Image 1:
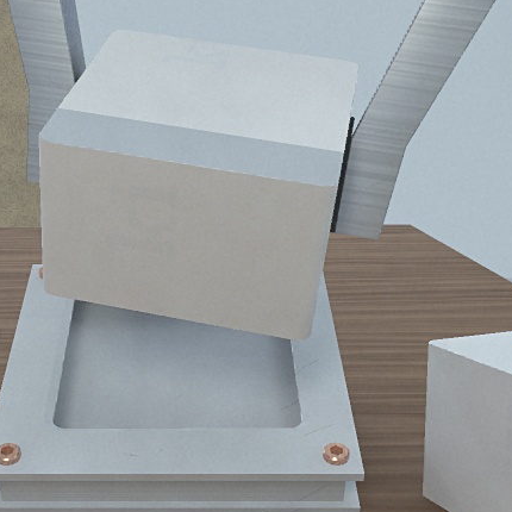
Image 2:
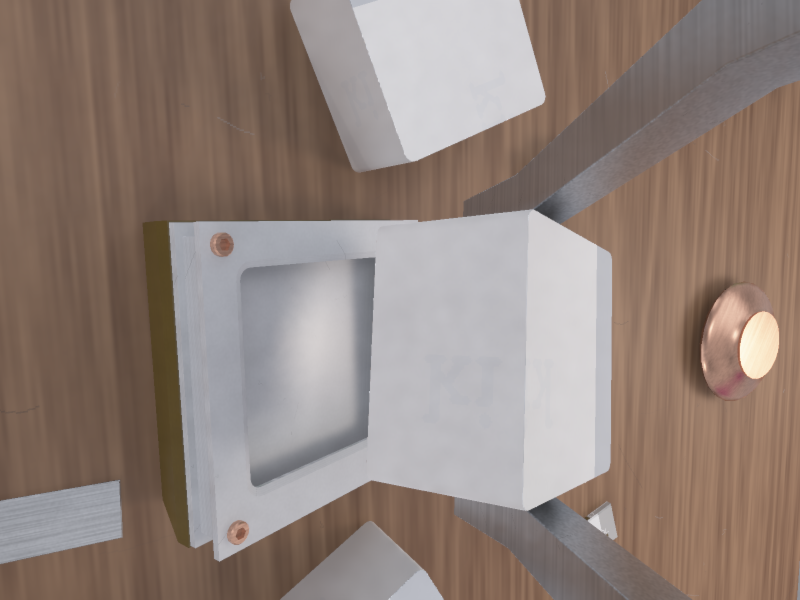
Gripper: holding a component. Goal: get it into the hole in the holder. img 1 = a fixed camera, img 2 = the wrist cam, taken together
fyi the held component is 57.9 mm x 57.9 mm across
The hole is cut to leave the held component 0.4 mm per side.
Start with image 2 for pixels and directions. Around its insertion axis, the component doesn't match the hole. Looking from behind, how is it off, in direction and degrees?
Clockwise by 12°
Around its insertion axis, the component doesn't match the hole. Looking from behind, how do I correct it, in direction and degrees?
Counter-clockwise by 12°
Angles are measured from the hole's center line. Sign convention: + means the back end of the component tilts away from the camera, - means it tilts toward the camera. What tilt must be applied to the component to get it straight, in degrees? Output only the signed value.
-2
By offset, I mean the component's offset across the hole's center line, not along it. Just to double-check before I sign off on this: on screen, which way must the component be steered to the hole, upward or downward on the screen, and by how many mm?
Downward, 6.9 mm
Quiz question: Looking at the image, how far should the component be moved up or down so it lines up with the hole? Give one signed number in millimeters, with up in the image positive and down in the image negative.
-6.9 mm
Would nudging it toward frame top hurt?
Yes
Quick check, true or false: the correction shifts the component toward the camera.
True
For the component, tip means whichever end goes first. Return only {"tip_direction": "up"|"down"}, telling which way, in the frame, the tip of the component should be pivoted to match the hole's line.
{"tip_direction": "up"}
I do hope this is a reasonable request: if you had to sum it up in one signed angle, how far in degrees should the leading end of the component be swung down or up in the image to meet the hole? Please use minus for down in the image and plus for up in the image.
+5°
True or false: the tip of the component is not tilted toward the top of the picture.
True
